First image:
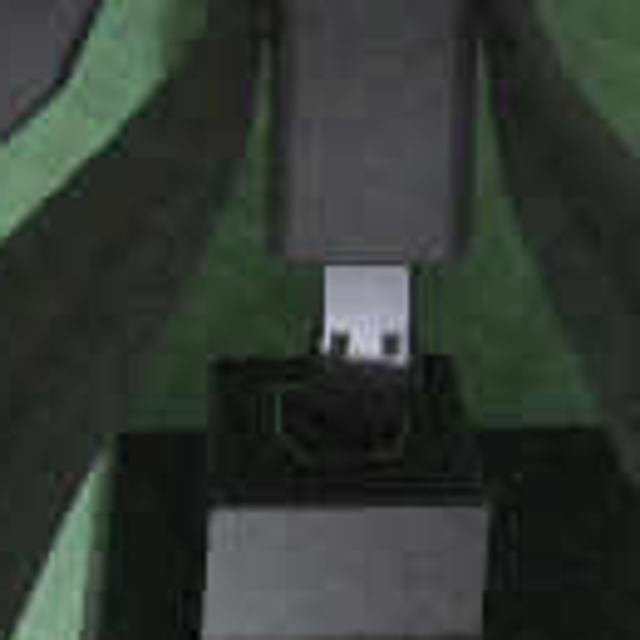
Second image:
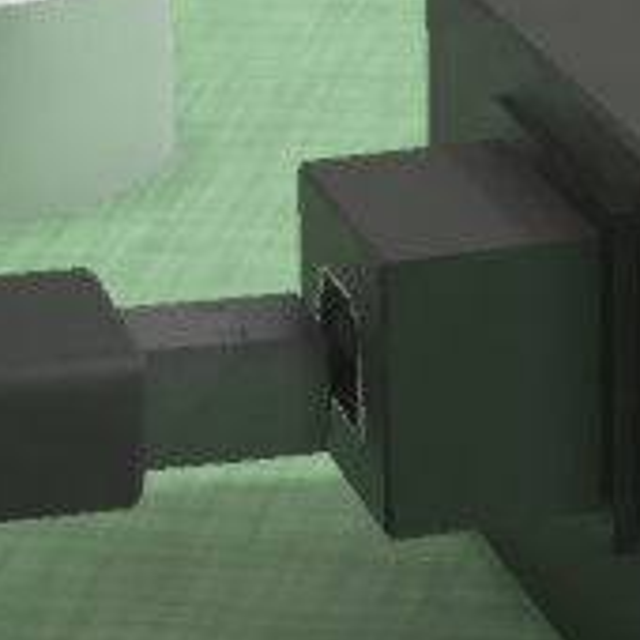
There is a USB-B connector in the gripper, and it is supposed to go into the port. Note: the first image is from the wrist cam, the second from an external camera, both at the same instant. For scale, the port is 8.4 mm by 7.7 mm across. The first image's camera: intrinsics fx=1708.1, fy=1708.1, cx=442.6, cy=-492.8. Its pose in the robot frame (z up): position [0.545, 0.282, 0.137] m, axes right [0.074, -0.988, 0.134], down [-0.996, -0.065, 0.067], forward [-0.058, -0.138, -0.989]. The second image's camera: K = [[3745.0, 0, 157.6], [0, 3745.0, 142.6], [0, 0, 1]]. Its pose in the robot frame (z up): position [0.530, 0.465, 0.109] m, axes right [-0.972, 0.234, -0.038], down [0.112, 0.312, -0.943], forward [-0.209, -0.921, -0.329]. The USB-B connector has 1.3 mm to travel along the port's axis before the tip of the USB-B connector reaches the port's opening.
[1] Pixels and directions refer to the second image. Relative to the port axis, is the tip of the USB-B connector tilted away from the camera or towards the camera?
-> away

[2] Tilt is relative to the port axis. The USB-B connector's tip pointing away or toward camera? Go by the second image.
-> away

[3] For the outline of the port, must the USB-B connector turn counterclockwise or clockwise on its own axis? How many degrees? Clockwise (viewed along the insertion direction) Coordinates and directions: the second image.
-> 6 degrees counterclockwise

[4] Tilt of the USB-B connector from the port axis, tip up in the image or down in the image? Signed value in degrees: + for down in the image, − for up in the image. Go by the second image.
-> +2

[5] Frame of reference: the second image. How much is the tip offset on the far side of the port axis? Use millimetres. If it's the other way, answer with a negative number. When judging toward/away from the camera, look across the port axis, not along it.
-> +2

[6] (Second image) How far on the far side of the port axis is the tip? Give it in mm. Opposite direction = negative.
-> +2
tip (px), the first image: (363,389)
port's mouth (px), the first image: (342,422)
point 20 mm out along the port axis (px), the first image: (362,138)
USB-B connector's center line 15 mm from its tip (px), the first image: (370,186)
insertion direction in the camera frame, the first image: [-0.07, 1.00, 0.06]
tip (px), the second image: (311,366)
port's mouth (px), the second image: (339,347)
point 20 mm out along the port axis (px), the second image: (6,390)
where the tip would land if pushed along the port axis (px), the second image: (333,364)
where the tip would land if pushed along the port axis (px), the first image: (362,407)
